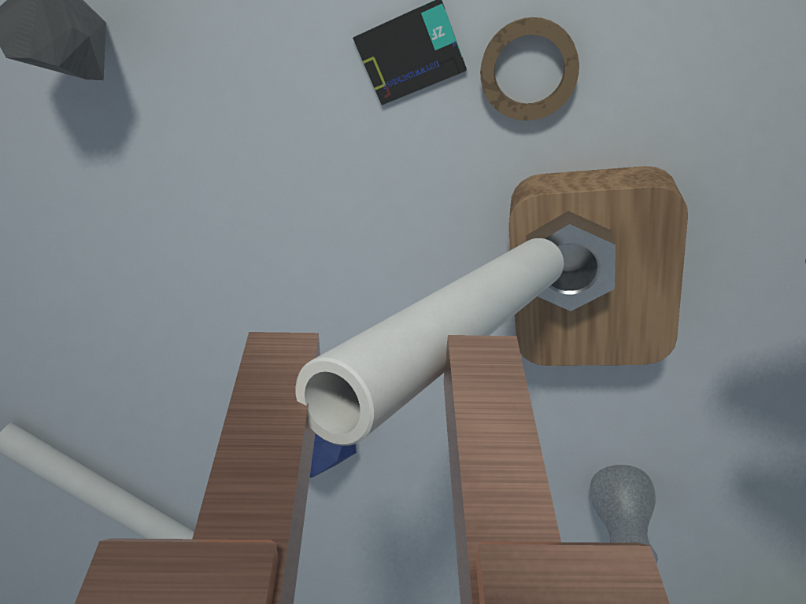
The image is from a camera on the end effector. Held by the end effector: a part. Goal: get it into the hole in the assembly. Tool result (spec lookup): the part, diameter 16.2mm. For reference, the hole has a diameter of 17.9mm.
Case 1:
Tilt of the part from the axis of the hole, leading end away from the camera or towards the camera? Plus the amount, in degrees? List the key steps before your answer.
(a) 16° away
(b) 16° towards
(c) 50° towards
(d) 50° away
Leading end at x=539, y=262
50 mm back along its center line: x=483, y=300
If it were straight, that would be at x=540, y=350
The difference has a component of 44.2 px towards the camera
At about 3.17 px/mm, that's 44.2 / 3.17 = 13.9 mm
Its rear end leans asin(13.9 / 50) = 16° that way, so its leading end points away from the camera
=> a
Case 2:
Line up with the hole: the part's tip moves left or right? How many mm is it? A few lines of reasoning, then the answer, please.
Leading end at x=539, y=262, hole at x=570, y=269
Gap along the axis ≈ 3.3 mm
Pushed straight in, it lands at x=539, y=257
Its miss has a component of 30.2 px left
Scale that way ≈ 3.07 px/mm
Offset = 30.2 / 3.07 = 9.8 mm
=> right, 9.8 mm
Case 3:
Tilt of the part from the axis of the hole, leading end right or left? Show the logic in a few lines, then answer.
Leading end at x=539, y=262
50 mm back along its center line: x=483, y=300
If it were straight, that would be at x=540, y=350
The difference has a component of 53.2 px left
At about 3.83 px/mm, that's 53.2 / 3.83 = 13.9 mm
Its rear end leans asin(13.9 / 50) = 16° that way, so its leading end points right
=> right
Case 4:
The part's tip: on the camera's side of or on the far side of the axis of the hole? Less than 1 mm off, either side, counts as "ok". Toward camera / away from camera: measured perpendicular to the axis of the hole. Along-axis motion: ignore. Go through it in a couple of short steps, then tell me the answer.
Leading end at x=539, y=262, hole at x=570, y=269
Gap along the axis ≈ 3.3 mm
Pushed straight in, it lands at x=539, y=257
Its miss has a component of 13.6 px towards the camera
Scale that way ≈ 2.64 px/mm
Offset = 13.6 / 2.64 = 5.2 mm
=> camera's side
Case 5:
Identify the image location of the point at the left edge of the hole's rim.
x=542, y=271
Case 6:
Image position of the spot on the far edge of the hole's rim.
x=571, y=292
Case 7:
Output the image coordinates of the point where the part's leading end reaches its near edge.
x=539, y=238
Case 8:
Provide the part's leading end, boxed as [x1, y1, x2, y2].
[515, 238, 563, 286]
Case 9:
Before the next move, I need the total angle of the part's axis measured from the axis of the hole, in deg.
23°
